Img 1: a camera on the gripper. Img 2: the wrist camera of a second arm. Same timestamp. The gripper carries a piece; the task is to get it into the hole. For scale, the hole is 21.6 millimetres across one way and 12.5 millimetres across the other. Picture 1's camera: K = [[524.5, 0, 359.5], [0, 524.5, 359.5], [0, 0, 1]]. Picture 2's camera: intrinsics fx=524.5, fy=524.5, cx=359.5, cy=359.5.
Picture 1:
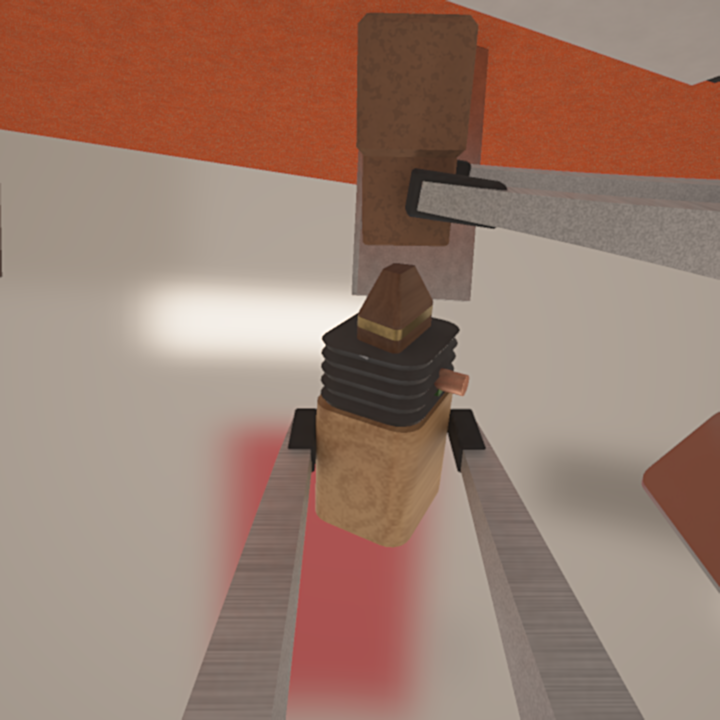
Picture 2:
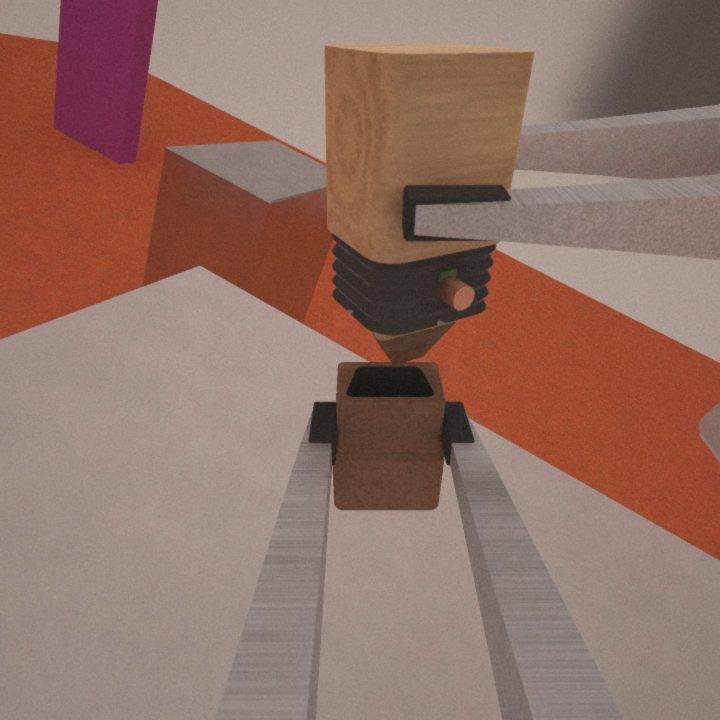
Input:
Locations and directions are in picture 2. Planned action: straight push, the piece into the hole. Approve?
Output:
Not yet. Twist the piece 28° clockwise, as seen from its back end. Shift the piece 3.2 mm to the left and 0.8 mm nearer to the camera. Then slide it straight in.

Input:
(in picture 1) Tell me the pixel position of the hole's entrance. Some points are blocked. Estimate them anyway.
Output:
[401, 230]

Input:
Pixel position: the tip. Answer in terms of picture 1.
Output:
[398, 267]

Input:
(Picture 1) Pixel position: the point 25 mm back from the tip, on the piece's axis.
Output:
[390, 368]

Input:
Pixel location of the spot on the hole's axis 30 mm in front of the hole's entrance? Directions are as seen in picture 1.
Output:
[394, 352]

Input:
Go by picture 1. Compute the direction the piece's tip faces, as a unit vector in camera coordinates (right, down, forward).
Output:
[0.05, -0.90, -0.44]

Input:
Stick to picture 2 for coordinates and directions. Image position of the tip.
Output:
[403, 355]

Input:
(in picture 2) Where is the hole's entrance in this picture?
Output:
[389, 381]

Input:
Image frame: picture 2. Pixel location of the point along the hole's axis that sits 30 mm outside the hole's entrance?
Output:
[393, 272]

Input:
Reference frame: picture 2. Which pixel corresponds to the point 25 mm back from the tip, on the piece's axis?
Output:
[411, 260]

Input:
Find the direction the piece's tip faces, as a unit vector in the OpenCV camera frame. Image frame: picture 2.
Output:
[-0.02, 0.83, 0.55]

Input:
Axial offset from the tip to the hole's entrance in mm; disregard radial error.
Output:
7.4 mm

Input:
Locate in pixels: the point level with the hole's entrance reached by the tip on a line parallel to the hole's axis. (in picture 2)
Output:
[402, 379]

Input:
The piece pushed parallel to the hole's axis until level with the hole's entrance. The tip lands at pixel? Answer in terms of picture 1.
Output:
[400, 234]
